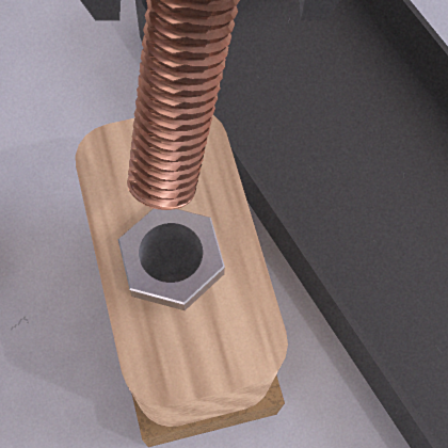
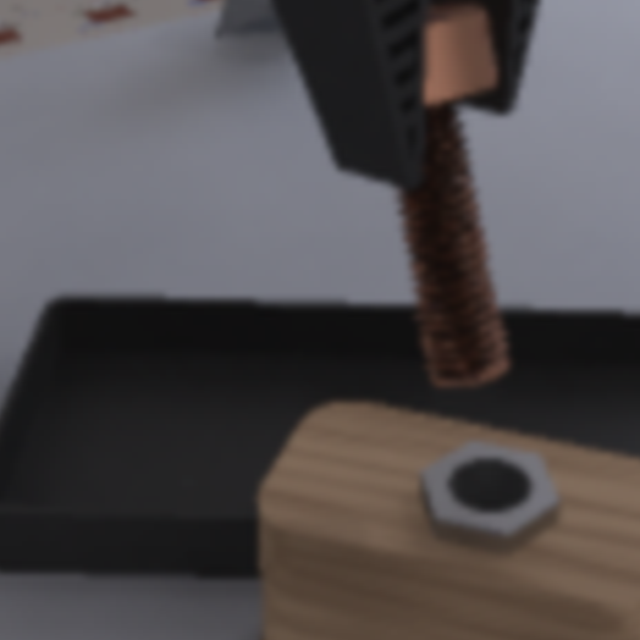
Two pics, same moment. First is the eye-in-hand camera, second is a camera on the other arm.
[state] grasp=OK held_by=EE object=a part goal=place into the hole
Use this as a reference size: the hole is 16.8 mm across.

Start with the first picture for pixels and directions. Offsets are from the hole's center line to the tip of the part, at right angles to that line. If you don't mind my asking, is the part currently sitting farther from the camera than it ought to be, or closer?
farther
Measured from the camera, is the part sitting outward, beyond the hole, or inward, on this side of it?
Outward
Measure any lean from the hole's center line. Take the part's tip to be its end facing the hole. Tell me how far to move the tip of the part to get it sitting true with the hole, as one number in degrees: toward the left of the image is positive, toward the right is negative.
-13°
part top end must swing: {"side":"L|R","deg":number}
{"side":"L","deg":13}
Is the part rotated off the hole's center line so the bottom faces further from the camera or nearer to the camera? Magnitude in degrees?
19° nearer
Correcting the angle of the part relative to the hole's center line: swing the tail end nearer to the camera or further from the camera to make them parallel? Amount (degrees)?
19° nearer
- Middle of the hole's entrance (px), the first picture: (170, 252)
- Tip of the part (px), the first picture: (161, 187)
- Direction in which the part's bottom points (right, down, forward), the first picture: [-0.18, 0.60, 0.78]
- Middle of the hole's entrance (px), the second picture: (489, 484)
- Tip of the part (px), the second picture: (470, 373)
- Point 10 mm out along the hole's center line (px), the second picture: (492, 445)
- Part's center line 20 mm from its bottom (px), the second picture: (451, 273)
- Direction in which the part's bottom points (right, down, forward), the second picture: [0.18, 0.97, 0.18]
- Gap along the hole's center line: 26 mm
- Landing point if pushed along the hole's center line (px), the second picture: (465, 478)
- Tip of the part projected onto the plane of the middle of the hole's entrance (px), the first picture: (167, 234)
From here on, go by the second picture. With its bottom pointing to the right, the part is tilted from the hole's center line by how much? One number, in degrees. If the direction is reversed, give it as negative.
13
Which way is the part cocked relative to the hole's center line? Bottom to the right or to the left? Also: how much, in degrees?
13° right
